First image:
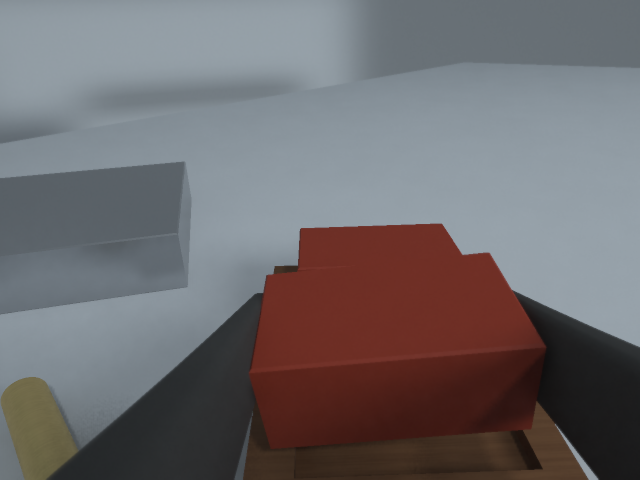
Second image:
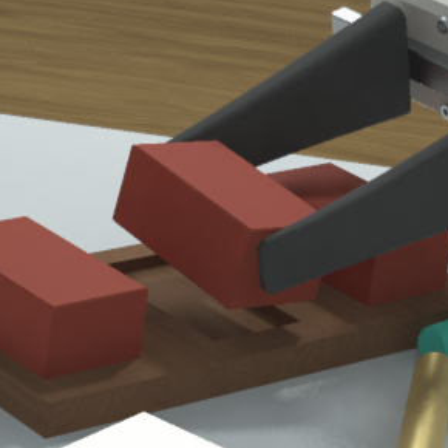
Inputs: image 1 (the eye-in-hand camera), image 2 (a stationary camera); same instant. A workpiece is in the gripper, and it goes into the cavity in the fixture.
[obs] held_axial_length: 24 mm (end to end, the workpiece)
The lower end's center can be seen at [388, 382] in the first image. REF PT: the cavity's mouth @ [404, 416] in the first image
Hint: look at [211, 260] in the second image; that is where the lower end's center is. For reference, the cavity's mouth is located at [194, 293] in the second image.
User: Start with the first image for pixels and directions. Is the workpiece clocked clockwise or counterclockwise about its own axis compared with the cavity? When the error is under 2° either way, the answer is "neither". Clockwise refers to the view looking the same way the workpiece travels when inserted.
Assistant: neither

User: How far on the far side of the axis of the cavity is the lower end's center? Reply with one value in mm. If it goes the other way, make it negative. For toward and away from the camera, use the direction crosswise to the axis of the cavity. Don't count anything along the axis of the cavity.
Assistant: -1.2

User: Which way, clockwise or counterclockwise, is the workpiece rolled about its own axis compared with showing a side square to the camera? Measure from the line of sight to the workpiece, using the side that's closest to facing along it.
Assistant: Counterclockwise

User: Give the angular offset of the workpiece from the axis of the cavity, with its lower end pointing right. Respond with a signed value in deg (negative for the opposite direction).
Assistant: 4

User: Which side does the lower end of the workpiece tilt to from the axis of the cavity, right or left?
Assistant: Right

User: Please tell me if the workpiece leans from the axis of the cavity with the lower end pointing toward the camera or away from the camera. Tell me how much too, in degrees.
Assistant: 6° away
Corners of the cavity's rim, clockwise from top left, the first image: [297, 375], [490, 368], [543, 469], [293, 478]
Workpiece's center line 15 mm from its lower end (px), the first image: [385, 334]
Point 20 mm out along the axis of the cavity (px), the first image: [409, 352]
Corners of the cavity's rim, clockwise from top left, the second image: [91, 267], [177, 250], [301, 321], [214, 341]
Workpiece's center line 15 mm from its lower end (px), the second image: [225, 211]
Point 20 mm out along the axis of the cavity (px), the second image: [204, 227]
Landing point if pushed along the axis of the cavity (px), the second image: [205, 299]
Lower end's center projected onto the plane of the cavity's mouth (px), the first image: [387, 418]

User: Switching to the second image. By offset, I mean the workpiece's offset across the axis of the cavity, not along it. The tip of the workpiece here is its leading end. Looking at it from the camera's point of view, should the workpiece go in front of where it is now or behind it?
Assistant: behind
